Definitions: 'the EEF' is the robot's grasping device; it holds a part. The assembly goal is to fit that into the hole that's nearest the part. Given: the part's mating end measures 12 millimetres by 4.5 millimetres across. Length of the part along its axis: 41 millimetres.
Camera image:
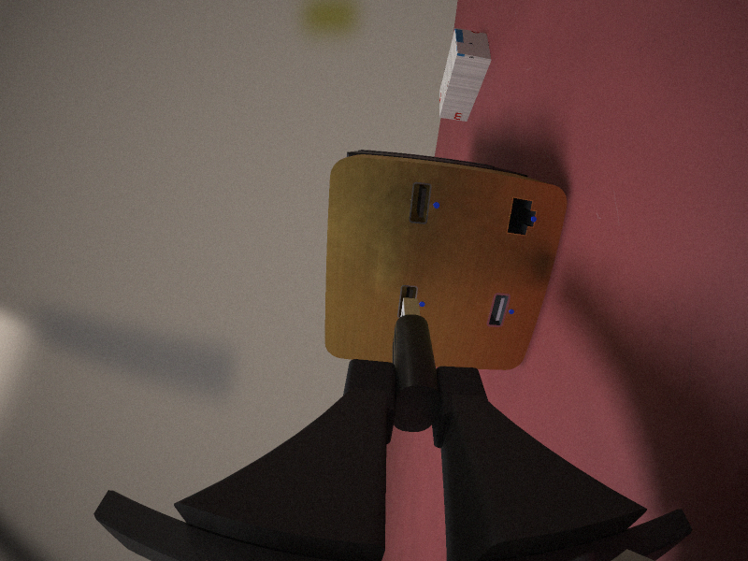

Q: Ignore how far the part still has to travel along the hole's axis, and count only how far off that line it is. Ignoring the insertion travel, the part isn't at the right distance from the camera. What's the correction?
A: Move it farther from the camera.

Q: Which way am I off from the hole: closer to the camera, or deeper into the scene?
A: Closer to the camera.

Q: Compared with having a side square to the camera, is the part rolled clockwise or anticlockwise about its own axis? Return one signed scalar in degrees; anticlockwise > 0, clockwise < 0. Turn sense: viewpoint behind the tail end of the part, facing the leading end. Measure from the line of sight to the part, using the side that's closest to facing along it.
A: -12
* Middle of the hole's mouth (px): [407, 302]
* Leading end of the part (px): [408, 315]
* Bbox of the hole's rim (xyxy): [398, 286, 416, 318]
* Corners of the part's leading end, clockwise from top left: [403, 297], [418, 298], [412, 332], [398, 330]
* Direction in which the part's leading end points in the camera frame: [0.05, -0.39, 0.92]

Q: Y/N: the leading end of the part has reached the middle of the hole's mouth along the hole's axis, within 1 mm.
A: No
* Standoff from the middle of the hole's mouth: 16.4 mm
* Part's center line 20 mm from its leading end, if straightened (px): [411, 352]
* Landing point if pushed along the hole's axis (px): [406, 292]
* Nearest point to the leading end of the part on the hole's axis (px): [409, 326]
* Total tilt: 0°
